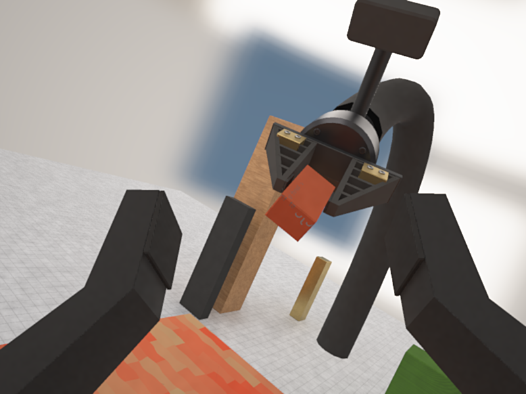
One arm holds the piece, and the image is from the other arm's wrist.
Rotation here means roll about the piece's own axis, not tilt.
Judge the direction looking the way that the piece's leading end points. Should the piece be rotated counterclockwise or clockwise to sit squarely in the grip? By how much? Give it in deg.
clockwise, 16.4 degrees
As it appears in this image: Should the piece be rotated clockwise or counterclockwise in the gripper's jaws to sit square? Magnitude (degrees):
counterclockwise, 16.4 degrees
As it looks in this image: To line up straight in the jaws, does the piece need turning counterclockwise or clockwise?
counterclockwise
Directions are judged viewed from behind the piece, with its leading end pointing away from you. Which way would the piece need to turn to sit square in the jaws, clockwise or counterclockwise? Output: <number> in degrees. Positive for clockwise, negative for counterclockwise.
16.4
